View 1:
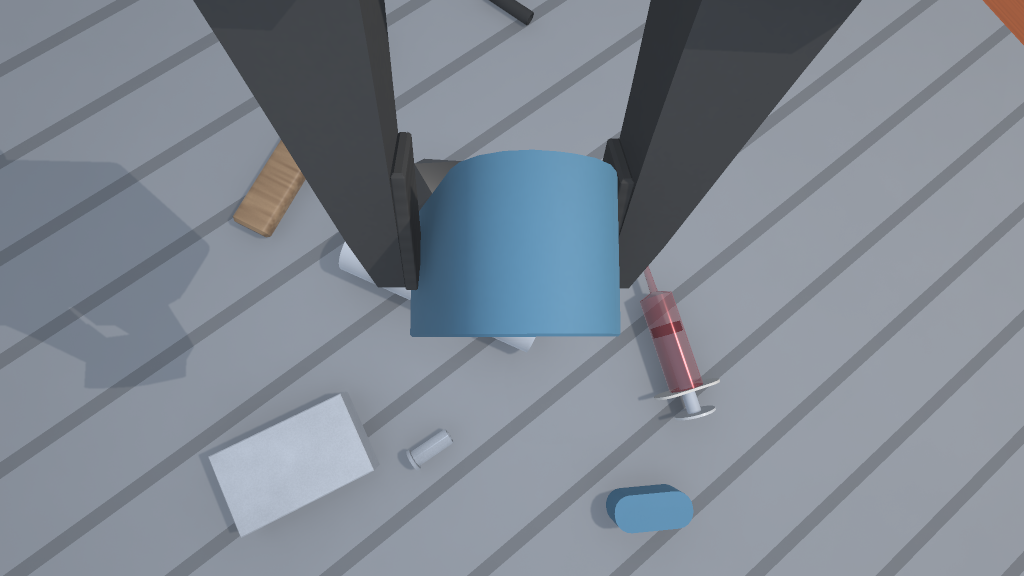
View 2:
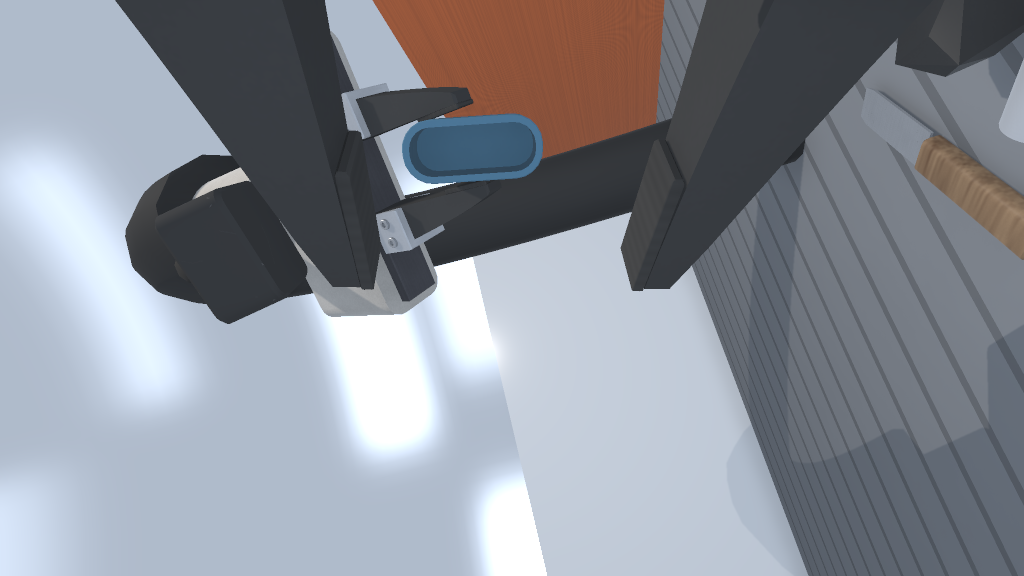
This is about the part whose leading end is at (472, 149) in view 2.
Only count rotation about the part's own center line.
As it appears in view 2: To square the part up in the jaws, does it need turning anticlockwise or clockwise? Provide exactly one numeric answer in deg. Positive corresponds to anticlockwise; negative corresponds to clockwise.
15

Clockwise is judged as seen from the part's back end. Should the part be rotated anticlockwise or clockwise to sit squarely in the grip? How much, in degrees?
Clockwise, 15 deg

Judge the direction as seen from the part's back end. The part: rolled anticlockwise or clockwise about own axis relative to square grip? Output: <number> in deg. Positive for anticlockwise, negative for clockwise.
15
